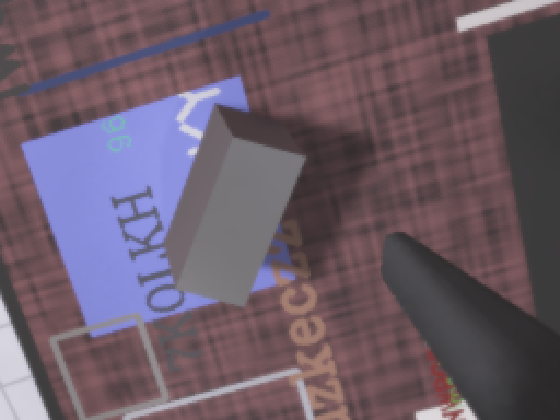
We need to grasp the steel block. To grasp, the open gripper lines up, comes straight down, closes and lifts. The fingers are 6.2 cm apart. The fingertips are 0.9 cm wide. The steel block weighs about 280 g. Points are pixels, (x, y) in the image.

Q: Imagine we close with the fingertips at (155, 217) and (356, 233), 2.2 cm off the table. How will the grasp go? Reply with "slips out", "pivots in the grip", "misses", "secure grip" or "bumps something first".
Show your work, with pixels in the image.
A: Way in: clear.
The fingers overlap it by 1.0 cm from their tips.
Width at the pads: 2.2 cm
Once gripped, the pads press on it about 5° from head-on.
Weight: about 280 g
Center of mass: (229, 203), 0.4 cm horizontally from the middle of where it's gripped
The pads can hold that.
Answer: secure grip
